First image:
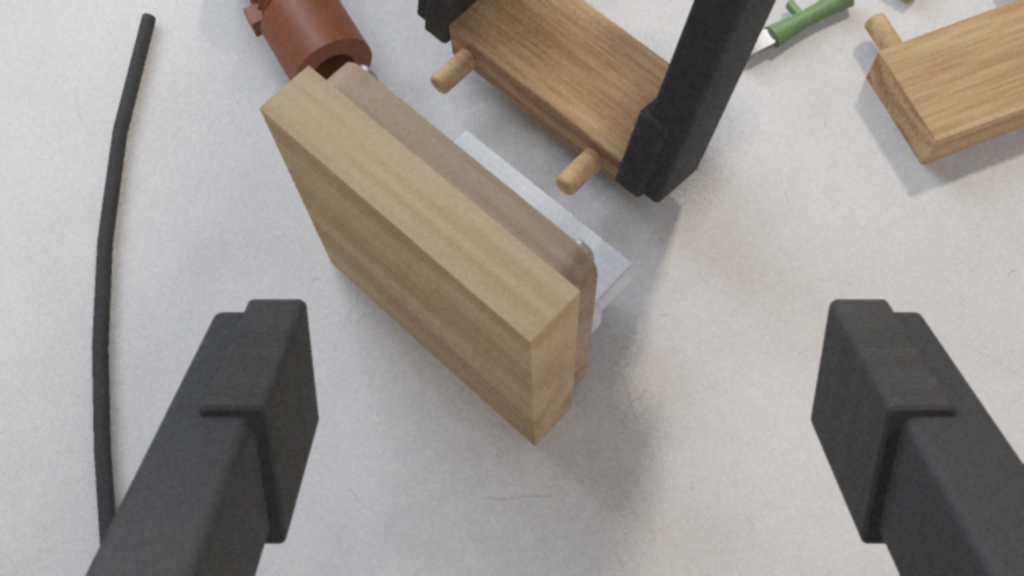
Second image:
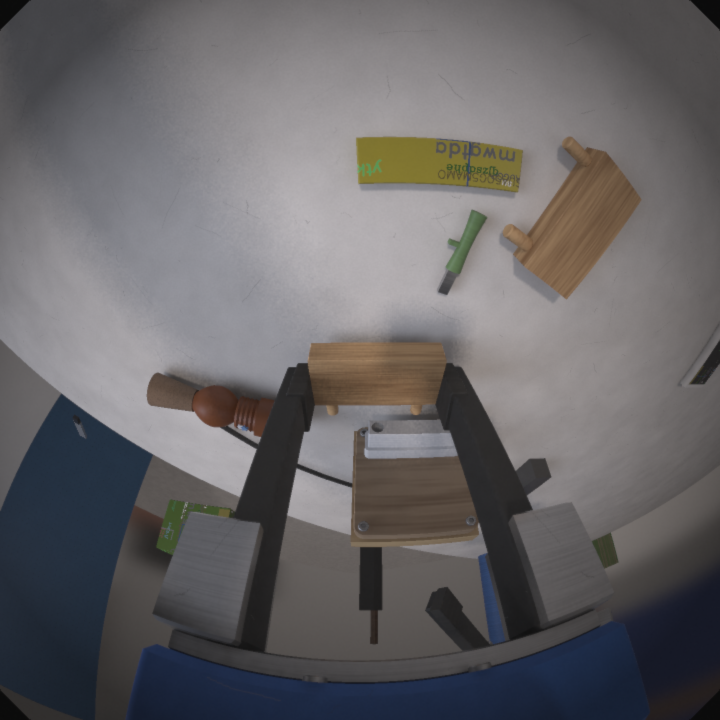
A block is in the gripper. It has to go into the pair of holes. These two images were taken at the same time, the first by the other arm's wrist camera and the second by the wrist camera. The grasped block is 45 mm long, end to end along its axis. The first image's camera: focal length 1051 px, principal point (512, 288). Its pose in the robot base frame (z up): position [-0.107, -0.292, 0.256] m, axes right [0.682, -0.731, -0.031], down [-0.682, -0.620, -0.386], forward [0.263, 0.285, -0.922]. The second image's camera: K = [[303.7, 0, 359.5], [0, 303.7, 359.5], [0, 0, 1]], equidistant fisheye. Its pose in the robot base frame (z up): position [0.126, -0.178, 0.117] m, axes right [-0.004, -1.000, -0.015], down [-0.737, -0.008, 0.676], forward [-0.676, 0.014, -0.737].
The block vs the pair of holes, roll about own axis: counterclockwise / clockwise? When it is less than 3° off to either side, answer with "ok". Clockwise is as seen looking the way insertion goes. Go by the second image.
ok
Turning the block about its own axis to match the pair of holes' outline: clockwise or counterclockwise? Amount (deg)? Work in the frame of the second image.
Clockwise, 1°
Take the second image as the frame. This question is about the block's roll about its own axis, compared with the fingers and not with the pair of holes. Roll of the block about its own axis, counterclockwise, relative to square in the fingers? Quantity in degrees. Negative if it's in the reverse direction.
0
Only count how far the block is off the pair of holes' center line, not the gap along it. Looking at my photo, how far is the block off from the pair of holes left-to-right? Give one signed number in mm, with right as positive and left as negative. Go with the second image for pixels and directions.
-25.5 mm
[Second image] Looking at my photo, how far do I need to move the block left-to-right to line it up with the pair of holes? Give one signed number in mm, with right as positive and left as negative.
+25.5 mm
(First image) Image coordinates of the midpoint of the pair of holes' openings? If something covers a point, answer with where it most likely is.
(547, 204)
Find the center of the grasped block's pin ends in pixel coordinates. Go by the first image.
(498, 136)
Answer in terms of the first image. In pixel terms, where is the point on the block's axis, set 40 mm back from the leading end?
(598, 42)
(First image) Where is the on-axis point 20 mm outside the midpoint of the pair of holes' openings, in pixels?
(600, 152)
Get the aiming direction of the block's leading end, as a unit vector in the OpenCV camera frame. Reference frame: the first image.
[-0.68, 0.68, -0.26]
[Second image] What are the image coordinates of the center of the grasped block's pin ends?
(374, 411)
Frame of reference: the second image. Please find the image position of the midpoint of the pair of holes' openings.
(417, 426)
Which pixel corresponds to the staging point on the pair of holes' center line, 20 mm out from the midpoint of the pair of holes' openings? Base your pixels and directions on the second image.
(423, 405)
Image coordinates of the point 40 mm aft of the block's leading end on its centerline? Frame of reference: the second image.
(377, 358)
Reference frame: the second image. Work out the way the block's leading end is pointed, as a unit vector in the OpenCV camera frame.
[0.00, 0.74, 0.68]
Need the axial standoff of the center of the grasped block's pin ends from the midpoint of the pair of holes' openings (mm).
8.2 mm
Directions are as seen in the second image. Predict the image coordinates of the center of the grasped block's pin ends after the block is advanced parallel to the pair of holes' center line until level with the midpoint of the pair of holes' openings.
(374, 420)
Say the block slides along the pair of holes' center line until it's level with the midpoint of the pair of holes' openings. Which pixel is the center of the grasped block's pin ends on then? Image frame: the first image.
(477, 155)
